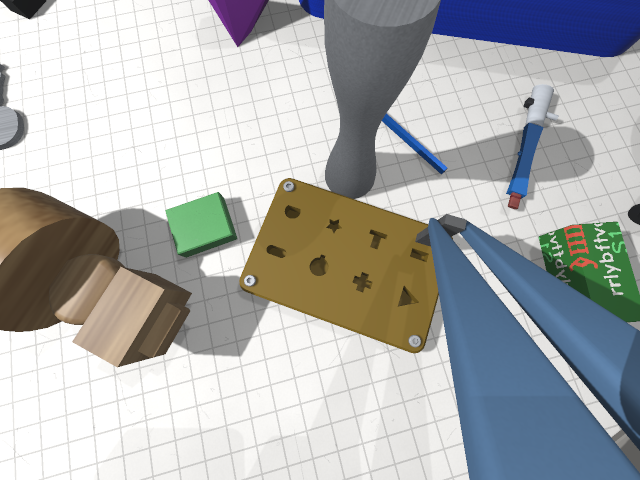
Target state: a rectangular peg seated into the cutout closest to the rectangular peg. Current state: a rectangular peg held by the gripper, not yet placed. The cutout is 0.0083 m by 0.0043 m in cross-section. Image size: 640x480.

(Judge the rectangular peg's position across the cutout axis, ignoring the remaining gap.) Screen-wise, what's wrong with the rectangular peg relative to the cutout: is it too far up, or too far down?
It's too far up on the screen.
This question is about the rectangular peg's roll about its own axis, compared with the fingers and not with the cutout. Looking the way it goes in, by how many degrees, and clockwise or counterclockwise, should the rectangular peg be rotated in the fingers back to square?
It should be rotated 17° counterclockwise back to square.
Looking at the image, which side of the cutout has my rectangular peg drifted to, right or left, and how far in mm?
Right, 2 mm
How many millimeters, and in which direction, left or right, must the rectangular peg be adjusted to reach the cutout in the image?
2 mm, left
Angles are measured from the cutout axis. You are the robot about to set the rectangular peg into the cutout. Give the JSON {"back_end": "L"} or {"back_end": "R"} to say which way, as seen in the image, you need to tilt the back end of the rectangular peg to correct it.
{"back_end": "L"}
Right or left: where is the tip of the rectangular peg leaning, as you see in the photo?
left
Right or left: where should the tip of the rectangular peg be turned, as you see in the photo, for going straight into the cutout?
right
